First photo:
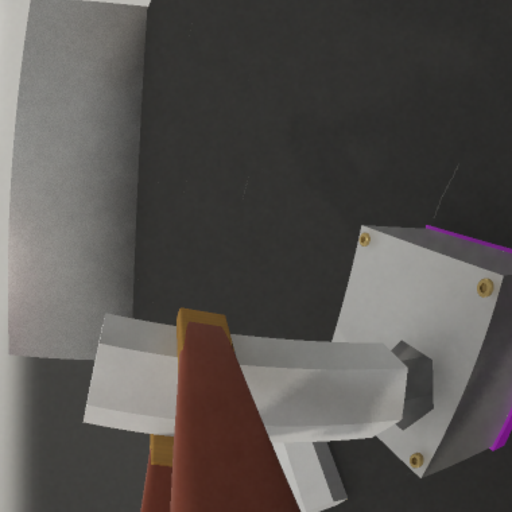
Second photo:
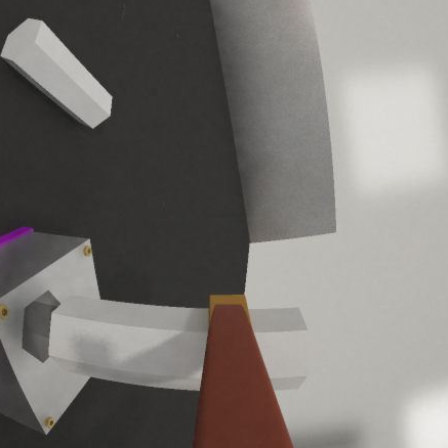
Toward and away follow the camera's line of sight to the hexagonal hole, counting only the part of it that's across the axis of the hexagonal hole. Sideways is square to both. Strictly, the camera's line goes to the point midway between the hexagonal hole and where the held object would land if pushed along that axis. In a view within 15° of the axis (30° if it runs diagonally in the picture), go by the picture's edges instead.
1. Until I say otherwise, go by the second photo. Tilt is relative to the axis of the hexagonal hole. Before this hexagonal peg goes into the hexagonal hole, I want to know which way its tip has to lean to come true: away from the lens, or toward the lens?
Away from the lens
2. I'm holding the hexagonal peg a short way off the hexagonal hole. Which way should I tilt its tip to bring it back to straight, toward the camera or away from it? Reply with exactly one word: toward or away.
away
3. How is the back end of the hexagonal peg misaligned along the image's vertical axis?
Tilted up
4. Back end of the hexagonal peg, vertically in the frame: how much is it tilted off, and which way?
2.9°, up
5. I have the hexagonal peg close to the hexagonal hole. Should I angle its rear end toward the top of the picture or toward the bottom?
Bottom
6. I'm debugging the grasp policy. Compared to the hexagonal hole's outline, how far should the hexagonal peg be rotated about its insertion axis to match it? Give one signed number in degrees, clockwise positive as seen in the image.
-3.8°
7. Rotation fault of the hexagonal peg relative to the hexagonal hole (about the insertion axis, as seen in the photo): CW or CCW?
CW
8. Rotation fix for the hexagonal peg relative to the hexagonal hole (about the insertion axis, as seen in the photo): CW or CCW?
CCW
